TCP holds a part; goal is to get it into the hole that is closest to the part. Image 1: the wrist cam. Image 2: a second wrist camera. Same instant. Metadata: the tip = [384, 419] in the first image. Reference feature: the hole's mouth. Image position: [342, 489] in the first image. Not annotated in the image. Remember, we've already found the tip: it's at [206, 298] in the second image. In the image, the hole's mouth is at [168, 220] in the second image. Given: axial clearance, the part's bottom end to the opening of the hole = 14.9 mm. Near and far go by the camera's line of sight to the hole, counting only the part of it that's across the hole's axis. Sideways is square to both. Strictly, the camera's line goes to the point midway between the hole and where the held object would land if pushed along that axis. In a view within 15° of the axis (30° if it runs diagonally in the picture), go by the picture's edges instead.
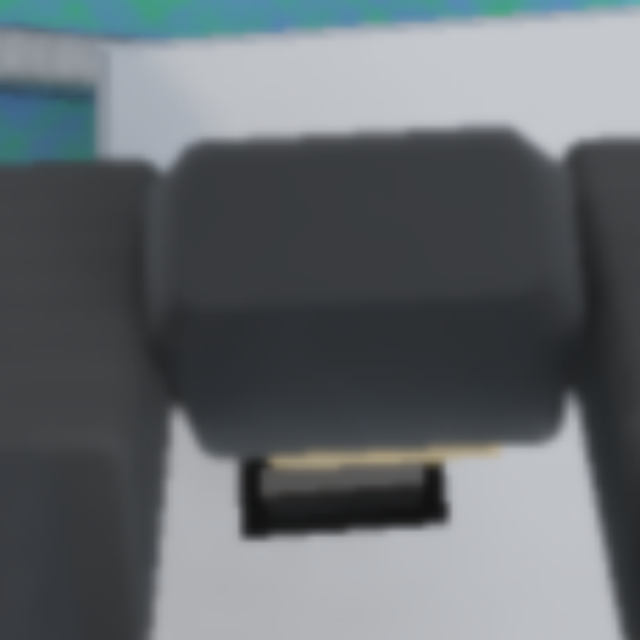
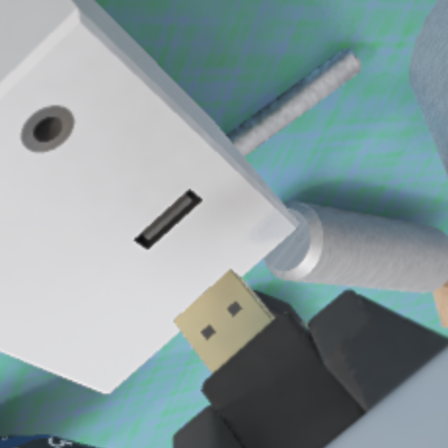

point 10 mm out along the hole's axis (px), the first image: [339, 464]
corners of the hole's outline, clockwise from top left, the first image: [235, 454], [443, 439], [451, 526], [239, 541]
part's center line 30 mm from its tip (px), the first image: [360, 253]
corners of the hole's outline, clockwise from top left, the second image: [132, 240], [189, 188], [203, 200], [147, 250]
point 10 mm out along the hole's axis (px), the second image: [199, 262]
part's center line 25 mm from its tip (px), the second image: [303, 421]
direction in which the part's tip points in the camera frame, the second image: [-0.54, -0.68, 0.50]
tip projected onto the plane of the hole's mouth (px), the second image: [160, 233]
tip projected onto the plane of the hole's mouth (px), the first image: [384, 461]
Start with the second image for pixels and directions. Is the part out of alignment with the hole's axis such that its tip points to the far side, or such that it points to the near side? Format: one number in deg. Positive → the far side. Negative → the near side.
-2.7
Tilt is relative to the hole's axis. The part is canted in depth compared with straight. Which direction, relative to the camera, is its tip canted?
Toward the camera
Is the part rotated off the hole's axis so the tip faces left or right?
left
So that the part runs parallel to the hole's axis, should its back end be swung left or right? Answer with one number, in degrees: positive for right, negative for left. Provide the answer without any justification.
-2.2
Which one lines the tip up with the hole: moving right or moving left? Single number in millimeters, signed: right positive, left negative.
2
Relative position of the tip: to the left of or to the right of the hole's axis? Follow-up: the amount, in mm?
left, 2 mm
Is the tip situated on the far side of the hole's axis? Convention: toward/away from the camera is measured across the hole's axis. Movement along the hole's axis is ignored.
yes
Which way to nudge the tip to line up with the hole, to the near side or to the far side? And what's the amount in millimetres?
near side, 2 mm
